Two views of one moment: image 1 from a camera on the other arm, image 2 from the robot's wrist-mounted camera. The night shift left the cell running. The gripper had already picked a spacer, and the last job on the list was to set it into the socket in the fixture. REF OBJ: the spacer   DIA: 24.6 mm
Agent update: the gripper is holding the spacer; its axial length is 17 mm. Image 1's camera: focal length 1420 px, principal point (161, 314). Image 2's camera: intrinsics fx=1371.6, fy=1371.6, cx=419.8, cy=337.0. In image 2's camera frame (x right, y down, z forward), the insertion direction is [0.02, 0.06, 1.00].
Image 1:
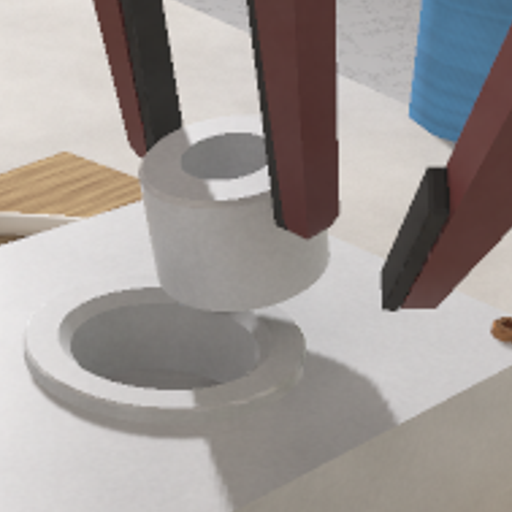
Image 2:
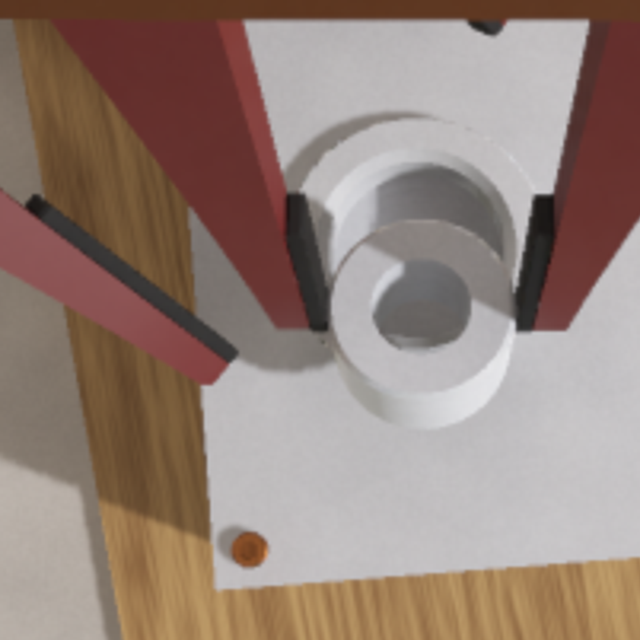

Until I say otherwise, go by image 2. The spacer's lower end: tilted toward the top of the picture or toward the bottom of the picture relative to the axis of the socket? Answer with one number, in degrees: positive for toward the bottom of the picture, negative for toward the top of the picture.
+13
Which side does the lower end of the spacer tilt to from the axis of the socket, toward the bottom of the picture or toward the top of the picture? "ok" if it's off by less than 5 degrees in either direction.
down
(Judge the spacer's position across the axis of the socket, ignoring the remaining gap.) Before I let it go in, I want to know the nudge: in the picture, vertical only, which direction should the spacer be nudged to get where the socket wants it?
Up
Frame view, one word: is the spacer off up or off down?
down
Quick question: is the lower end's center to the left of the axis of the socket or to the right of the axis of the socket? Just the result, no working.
right
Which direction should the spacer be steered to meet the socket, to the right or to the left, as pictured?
It should be steered to the left.
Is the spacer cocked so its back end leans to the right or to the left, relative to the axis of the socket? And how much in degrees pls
1 degree right
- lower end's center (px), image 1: (242, 260)
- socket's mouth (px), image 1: (165, 335)
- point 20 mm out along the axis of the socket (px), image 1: (171, 200)
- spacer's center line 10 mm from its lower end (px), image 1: (233, 200)
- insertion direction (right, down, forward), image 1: [-0.04, 0.89, 0.46]
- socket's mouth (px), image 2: (415, 247)
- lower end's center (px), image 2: (422, 343)
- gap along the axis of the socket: 7.1 mm
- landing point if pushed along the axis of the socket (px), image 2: (423, 346)
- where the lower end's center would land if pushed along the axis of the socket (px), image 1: (239, 305)
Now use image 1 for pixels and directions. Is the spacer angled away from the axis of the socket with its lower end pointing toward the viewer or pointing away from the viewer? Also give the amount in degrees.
8 degrees away
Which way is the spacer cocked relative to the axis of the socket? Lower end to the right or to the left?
right
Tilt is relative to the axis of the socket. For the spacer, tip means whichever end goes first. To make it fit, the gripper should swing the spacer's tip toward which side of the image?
Left
